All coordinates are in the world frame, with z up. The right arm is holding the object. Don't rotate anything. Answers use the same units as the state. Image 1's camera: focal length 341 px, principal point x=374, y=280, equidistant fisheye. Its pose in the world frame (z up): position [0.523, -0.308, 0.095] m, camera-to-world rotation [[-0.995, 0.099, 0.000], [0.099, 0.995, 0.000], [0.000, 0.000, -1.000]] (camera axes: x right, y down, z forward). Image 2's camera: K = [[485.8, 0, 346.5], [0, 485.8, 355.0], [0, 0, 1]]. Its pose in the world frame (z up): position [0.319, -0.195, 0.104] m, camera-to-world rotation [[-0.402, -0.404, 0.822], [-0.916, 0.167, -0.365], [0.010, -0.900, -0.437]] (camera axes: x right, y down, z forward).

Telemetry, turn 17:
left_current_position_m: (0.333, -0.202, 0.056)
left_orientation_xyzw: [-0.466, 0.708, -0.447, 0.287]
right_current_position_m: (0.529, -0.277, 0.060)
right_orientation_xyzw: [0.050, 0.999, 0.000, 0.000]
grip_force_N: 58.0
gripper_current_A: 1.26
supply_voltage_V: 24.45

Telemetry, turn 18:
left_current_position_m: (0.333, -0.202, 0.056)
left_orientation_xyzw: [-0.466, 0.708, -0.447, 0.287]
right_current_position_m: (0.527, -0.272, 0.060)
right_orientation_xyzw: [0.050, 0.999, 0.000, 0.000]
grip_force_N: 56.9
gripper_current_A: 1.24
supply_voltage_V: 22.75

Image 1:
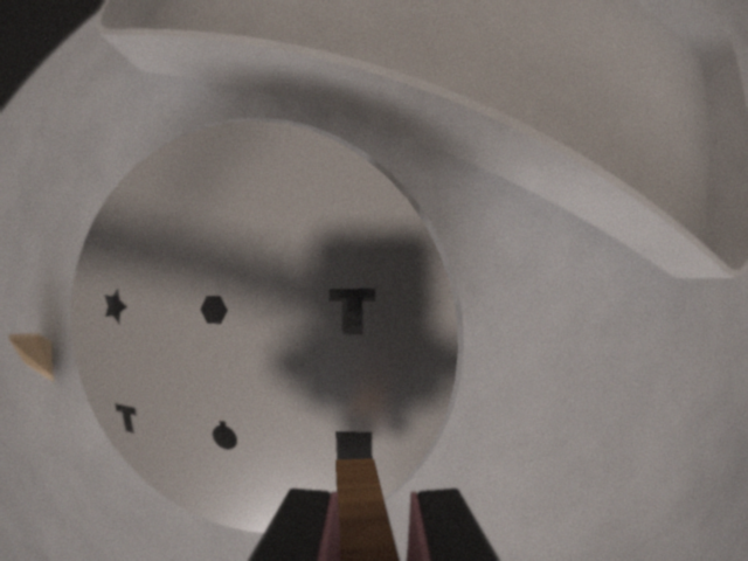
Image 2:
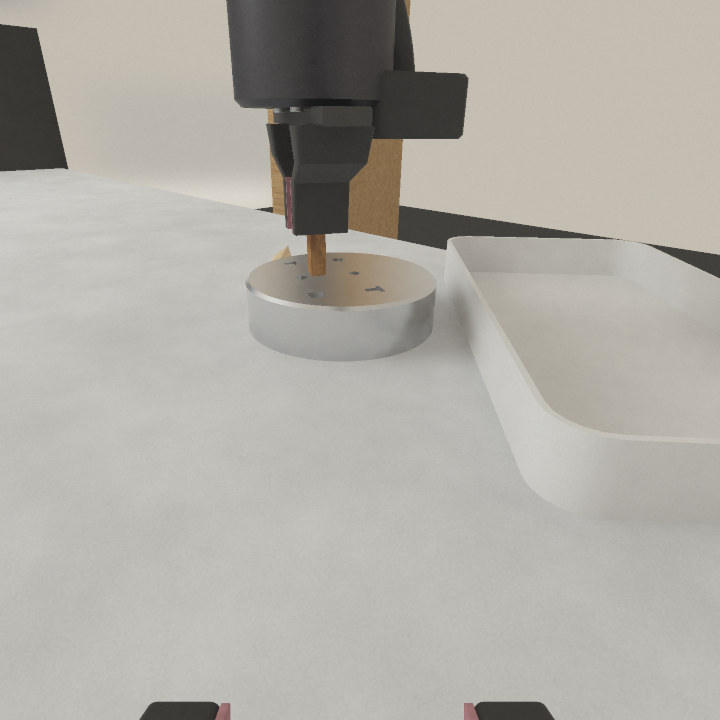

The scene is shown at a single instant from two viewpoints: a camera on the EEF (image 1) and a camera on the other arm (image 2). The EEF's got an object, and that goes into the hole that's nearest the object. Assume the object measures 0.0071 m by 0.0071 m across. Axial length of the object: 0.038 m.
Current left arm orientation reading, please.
[-0.466, 0.708, -0.447, 0.287]

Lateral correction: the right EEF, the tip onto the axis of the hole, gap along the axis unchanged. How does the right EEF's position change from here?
(0.001, 0.000, 0.000)
